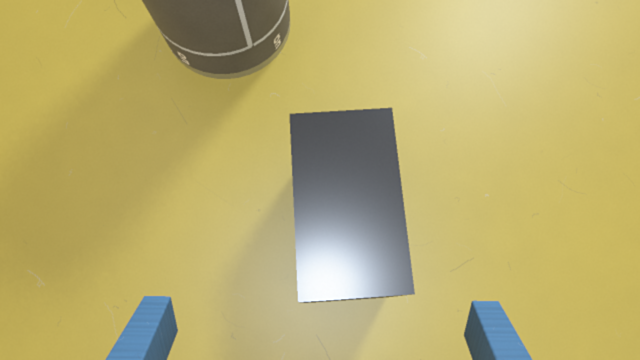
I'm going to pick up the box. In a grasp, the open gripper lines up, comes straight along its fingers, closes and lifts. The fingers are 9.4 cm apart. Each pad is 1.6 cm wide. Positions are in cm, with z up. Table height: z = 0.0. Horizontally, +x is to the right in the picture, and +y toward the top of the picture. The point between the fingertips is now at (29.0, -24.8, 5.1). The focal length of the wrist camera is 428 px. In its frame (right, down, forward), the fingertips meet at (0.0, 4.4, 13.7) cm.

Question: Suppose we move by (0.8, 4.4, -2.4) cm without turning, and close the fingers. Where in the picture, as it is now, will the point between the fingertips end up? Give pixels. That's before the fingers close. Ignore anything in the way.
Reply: (339, 200)

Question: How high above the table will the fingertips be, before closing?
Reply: 2.6 cm

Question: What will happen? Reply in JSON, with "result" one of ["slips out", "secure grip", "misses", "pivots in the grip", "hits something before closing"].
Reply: {"result": "secure grip"}
